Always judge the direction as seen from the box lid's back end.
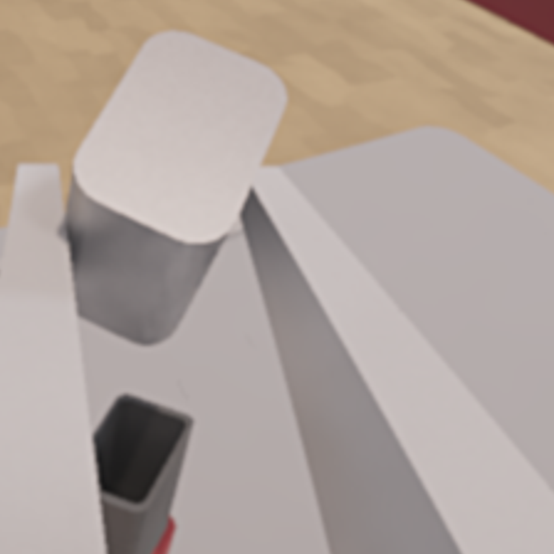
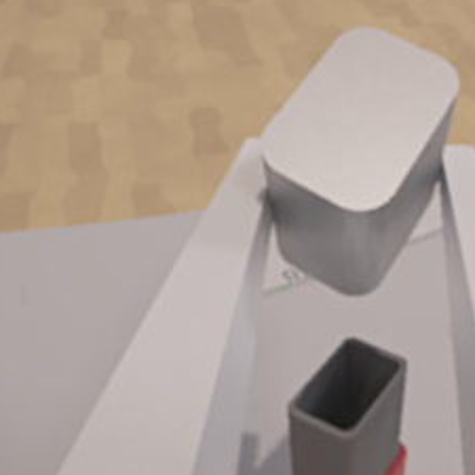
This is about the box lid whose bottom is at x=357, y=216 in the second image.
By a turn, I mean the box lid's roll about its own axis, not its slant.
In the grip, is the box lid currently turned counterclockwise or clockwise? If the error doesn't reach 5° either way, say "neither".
Clockwise
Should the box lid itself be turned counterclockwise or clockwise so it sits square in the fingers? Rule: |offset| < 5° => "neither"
Counterclockwise
